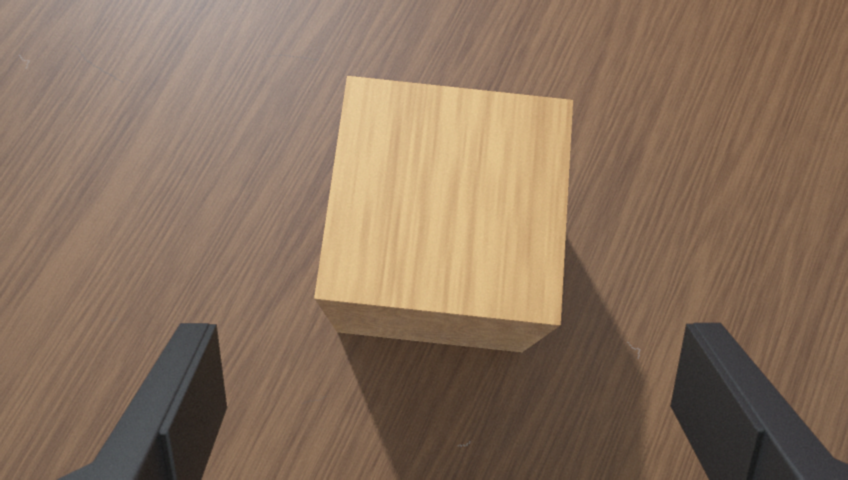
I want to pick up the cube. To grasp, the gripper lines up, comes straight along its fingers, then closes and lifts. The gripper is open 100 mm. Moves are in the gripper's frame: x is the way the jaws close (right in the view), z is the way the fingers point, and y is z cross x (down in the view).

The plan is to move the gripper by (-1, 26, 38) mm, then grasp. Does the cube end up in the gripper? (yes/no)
no
